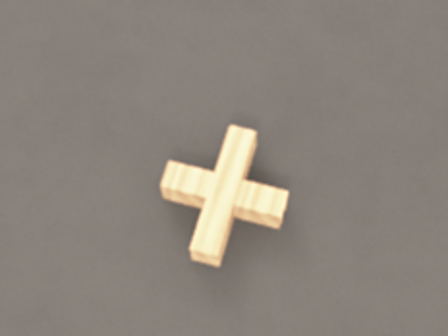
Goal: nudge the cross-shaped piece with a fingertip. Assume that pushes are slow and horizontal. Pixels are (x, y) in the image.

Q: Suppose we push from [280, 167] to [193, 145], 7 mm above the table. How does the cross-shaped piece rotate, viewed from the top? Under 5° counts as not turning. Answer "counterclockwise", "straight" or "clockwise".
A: counterclockwise
